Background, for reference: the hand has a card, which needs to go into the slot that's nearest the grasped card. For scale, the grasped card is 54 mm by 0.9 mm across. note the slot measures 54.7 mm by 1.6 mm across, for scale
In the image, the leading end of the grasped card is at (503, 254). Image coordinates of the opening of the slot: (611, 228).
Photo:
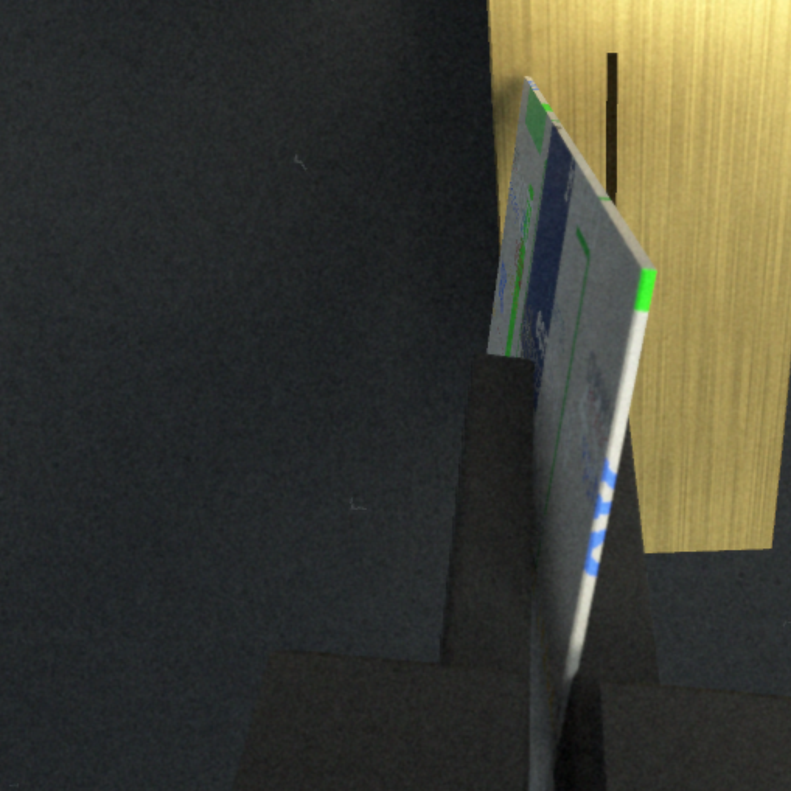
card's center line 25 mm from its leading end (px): (514, 314)
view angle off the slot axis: 22°
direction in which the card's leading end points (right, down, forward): [-0.10, -0.37, 0.92]
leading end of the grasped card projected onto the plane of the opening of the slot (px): (503, 239)
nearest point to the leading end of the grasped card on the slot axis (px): (614, 242)
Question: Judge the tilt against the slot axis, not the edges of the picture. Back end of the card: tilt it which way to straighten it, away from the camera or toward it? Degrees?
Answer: Away from the camera, 4°
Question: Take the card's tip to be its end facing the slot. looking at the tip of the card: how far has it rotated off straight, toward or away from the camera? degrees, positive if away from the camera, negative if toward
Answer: +4°
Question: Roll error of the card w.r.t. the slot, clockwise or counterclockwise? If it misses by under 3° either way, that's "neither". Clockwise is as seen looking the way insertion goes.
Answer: clockwise
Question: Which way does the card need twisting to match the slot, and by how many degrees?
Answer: Counterclockwise, 10°
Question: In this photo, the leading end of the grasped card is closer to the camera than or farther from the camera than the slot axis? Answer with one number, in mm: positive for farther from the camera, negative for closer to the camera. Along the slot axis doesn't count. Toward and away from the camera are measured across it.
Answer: 0.1
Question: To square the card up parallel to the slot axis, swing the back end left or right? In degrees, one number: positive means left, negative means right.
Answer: 5
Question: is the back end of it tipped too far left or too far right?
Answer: right
